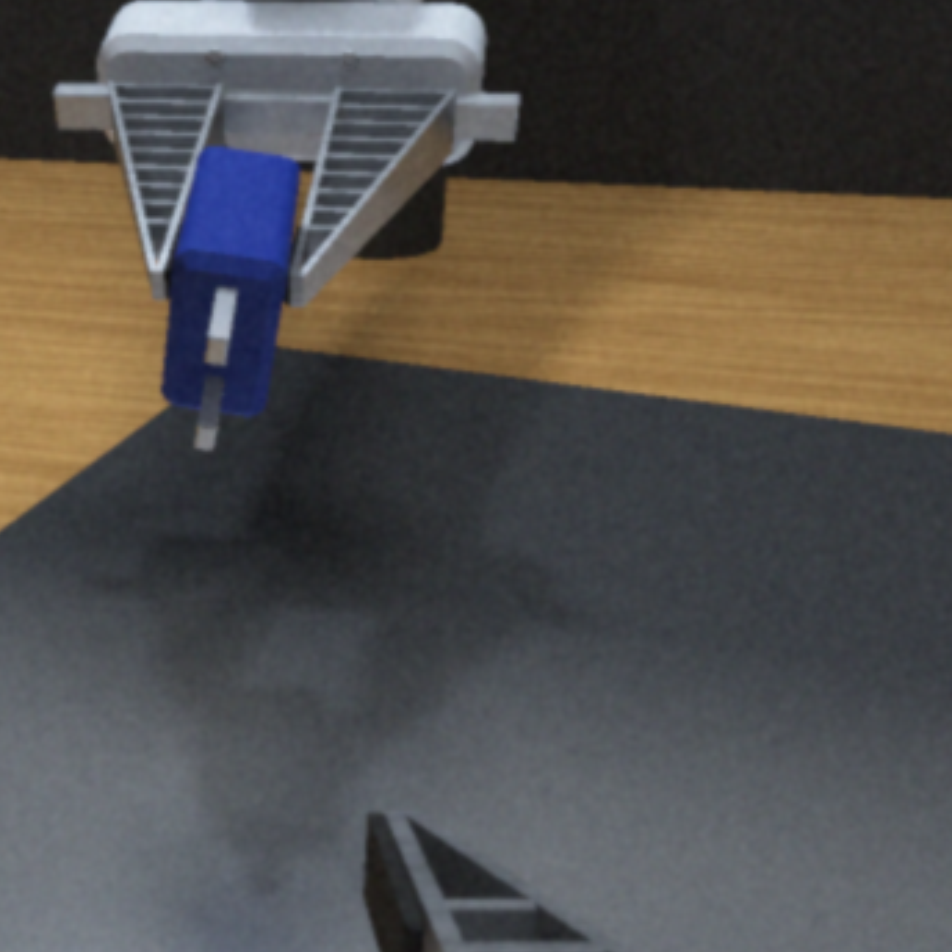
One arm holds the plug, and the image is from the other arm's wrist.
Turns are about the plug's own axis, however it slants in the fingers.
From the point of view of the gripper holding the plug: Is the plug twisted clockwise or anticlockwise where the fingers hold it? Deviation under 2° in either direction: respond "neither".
anticlockwise
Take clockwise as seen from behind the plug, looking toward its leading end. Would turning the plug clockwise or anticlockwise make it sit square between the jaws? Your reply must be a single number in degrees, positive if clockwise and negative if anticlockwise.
9.1
